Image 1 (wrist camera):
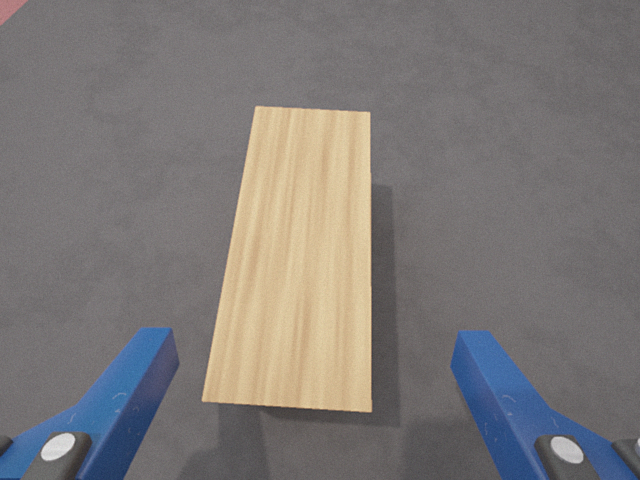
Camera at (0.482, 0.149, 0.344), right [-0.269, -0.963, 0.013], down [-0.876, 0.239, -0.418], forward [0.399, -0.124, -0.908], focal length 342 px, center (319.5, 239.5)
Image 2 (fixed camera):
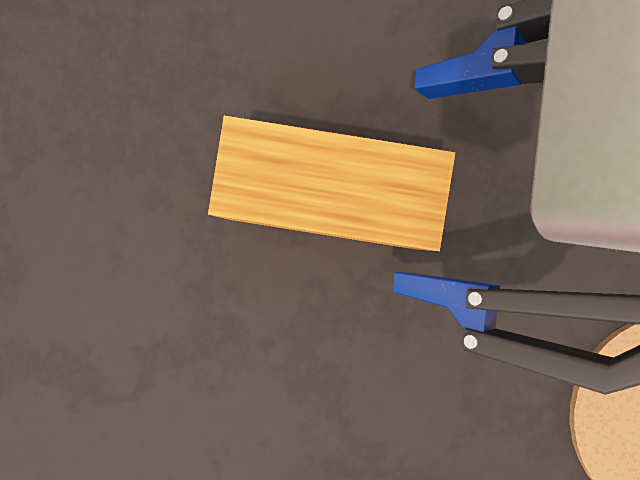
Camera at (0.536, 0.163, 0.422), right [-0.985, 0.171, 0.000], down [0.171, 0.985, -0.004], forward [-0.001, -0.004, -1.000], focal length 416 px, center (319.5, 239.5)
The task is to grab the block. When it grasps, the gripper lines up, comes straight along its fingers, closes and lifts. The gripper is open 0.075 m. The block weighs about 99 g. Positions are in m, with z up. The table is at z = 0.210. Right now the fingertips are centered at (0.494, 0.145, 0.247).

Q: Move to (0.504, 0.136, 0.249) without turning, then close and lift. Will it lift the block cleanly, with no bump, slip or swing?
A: Yes

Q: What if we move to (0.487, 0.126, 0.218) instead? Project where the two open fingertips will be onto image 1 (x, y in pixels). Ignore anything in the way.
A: (267, 362) and (483, 364)

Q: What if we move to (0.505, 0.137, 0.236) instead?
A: (212, 307) and (449, 310)

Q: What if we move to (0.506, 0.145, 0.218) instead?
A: (203, 325) and (409, 327)

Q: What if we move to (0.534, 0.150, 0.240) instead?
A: (158, 234) and (381, 236)
